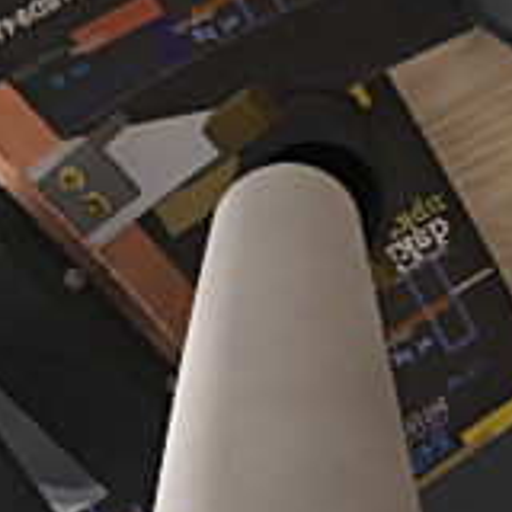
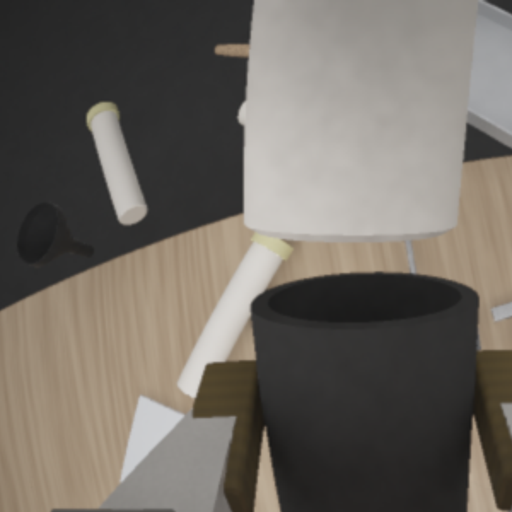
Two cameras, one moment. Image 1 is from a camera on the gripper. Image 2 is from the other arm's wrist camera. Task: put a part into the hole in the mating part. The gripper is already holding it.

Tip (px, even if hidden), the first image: [286, 230]
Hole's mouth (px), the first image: [312, 208]
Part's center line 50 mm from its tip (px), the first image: [285, 342]
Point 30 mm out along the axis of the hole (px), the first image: [317, 251]
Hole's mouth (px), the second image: [364, 294]
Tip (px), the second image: [350, 226]
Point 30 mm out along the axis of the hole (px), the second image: [366, 82]
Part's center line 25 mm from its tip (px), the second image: [362, 34]
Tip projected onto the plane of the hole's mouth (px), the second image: [351, 303]
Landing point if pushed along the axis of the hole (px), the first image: [286, 217]

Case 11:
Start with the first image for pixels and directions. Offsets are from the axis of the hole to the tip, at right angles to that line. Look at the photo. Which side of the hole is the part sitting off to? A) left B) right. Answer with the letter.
A

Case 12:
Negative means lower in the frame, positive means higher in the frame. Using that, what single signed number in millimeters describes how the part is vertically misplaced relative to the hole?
-1 mm

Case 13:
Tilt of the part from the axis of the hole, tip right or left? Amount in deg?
0 degrees

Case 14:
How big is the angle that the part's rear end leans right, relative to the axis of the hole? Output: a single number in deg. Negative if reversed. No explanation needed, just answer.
0

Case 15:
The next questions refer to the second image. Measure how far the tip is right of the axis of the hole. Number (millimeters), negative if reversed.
-2
